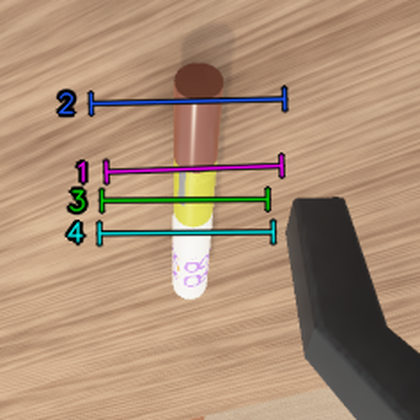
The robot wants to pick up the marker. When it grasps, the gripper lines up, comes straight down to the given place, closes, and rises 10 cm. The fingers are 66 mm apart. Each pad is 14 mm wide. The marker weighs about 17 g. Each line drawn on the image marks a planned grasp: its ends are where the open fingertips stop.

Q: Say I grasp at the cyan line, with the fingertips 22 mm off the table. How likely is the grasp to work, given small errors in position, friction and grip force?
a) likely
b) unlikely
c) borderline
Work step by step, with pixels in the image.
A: Open fingertips: (99, 233) and (273, 231)
Way in: clear.
Between the pads: nothing. They close 6 mm short of it.
Answer: b
